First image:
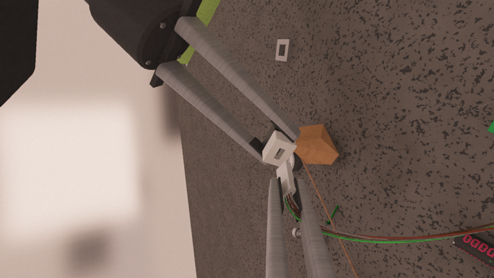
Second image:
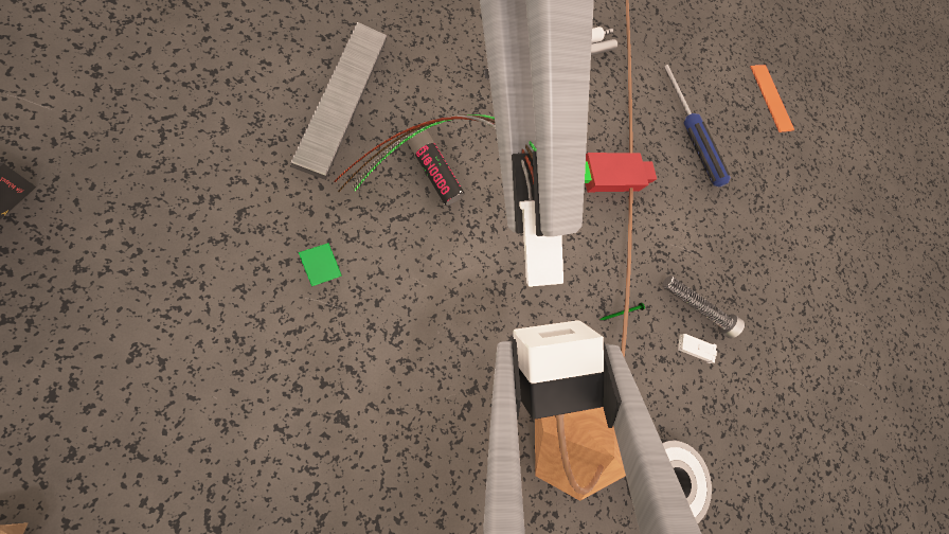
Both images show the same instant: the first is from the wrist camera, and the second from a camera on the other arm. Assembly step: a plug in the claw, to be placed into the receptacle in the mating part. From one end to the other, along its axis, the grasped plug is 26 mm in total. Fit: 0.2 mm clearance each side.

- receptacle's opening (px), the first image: [279, 154]
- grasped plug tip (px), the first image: [283, 166]
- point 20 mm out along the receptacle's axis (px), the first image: [281, 172]
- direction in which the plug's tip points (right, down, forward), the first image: [0.02, -0.59, 0.81]
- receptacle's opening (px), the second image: [556, 332]
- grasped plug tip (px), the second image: [544, 283]
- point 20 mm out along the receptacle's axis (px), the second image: [554, 273]
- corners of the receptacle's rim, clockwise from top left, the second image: [537, 332], [569, 328], [575, 333], [542, 337]
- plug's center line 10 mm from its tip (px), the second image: [543, 252]
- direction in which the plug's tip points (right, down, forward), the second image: [0.08, 0.98, 0.20]
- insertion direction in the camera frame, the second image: [0.07, 0.98, 0.20]
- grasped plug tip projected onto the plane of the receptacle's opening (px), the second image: [546, 334]
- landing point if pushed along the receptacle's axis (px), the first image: [281, 151]
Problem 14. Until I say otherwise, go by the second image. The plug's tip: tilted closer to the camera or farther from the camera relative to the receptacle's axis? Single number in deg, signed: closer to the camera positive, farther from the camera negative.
-0.1
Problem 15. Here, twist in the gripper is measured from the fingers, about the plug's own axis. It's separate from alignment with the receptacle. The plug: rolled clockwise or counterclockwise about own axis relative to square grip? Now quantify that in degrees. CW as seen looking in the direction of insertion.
clockwise, 29.0°
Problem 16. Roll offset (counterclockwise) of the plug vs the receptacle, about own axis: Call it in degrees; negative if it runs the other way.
-9.7
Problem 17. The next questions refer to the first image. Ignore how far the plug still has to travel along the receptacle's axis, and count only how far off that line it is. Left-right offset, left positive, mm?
-1.7 mm
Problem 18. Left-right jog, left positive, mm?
1.7 mm
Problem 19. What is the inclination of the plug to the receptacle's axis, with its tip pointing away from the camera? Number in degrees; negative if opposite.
0.5
